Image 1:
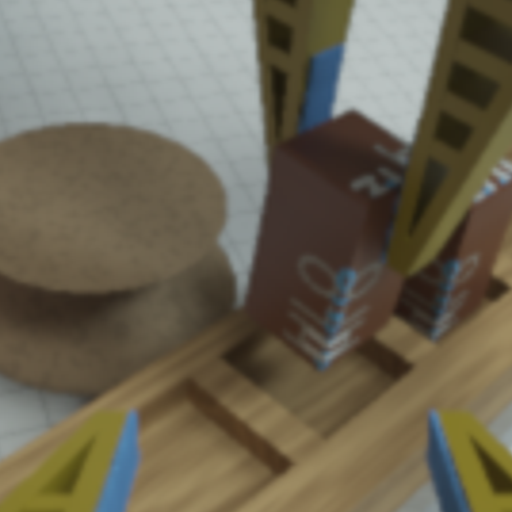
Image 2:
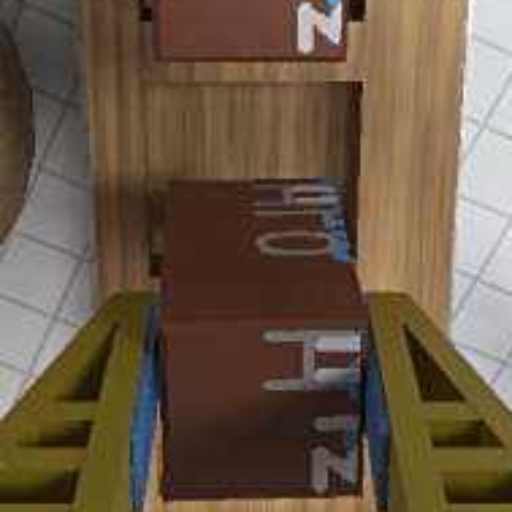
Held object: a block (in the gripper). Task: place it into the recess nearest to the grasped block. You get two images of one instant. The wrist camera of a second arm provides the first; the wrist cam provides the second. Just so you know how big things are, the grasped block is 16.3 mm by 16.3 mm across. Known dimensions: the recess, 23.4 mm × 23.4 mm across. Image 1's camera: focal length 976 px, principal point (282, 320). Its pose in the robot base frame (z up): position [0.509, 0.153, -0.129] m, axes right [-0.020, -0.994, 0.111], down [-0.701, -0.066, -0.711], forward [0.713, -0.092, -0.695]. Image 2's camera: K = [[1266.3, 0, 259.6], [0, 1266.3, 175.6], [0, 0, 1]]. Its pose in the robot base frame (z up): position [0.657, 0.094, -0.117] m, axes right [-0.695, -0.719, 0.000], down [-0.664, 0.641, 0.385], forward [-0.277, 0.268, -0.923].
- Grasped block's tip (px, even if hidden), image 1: (315, 321)
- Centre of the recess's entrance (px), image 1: (318, 361)
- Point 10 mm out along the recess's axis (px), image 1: (327, 318)
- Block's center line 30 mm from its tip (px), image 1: (357, 163)
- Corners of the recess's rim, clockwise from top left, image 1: (218, 356), (312, 293), (416, 366), (325, 440)
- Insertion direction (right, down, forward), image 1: [-0.11, 0.71, 0.69]
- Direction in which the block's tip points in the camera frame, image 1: [-0.17, 0.70, 0.69]
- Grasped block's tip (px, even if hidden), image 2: (250, 251)
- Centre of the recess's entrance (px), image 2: (252, 183)
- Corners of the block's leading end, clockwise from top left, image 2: (174, 184), (324, 182), (321, 316), (178, 318)
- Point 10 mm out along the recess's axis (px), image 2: (252, 221)
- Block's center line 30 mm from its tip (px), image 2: (262, 403)
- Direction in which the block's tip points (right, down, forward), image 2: [-0.04, -0.35, 0.94]
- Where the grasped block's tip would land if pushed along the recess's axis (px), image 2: (250, 207)
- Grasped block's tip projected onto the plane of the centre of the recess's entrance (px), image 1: (306, 369)
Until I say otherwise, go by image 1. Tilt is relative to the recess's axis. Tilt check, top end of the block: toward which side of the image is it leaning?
Right
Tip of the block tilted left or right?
Left
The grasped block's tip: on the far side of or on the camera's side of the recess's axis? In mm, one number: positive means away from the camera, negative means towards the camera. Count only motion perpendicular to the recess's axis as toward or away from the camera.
-2.3
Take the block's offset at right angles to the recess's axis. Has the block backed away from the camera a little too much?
No
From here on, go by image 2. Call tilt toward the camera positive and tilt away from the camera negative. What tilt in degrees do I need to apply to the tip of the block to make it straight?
+2°
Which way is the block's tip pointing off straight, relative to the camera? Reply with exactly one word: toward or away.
away
